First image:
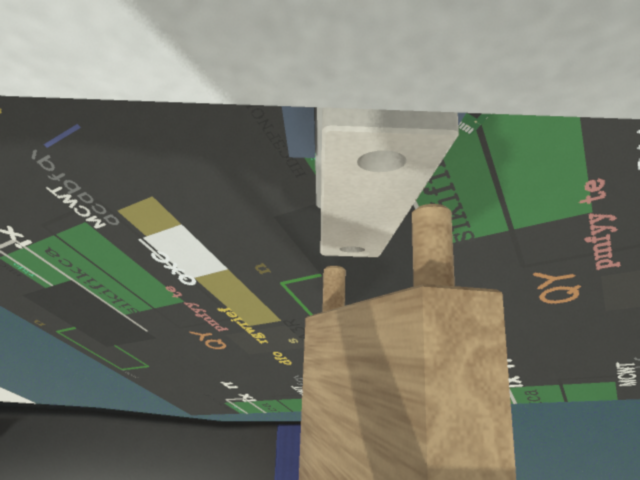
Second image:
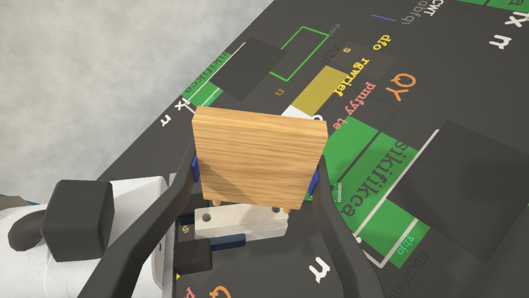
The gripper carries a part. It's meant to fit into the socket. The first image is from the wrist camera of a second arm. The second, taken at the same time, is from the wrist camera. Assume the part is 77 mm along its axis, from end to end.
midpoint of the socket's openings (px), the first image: (362, 219)
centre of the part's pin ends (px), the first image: (369, 246)
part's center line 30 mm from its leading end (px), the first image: (368, 413)
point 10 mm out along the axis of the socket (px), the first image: (361, 274)
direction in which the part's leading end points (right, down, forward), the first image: [0.03, -0.97, 0.25]
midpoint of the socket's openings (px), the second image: (242, 213)
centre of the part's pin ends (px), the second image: (251, 206)
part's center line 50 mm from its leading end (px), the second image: (257, 159)
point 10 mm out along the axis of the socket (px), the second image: (242, 205)
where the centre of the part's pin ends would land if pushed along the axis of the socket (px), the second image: (251, 209)
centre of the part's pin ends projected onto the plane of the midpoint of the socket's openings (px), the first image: (369, 229)
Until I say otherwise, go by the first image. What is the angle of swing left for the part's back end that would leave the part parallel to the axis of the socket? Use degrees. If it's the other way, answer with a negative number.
0
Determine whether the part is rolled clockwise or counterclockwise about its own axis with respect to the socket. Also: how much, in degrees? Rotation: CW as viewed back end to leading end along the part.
clockwise, 15°
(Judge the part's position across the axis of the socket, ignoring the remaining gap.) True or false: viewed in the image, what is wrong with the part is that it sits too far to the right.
True
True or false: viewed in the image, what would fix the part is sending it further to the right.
False
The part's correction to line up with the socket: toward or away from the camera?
Toward
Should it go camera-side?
Yes.
